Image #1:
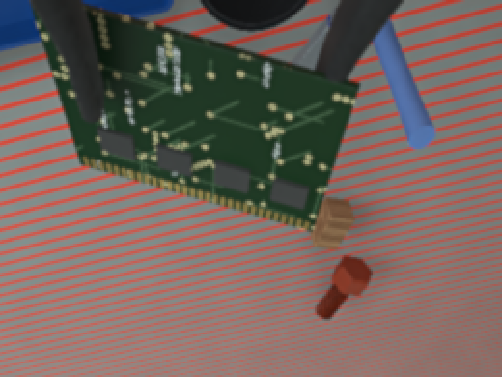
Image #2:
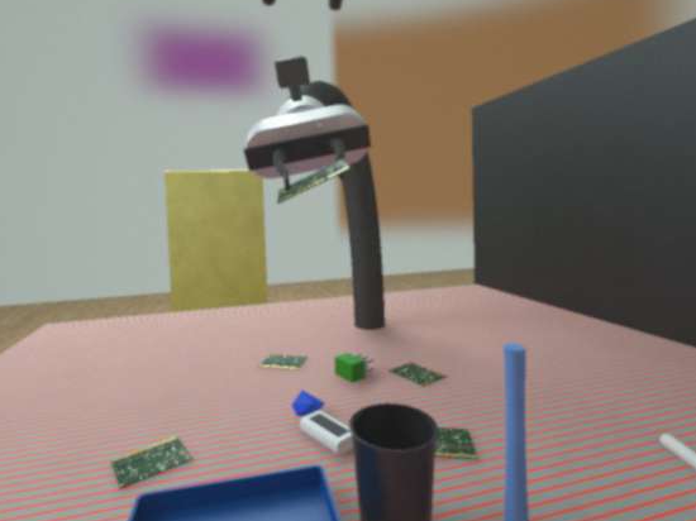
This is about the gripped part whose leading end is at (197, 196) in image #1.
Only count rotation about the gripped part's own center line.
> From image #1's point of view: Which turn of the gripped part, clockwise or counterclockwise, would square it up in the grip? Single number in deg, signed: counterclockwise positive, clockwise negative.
15
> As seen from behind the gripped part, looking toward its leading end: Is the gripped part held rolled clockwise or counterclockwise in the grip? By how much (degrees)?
15° clockwise
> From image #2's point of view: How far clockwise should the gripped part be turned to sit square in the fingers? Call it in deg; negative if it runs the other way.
15
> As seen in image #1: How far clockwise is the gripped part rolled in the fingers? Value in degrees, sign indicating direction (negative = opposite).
15
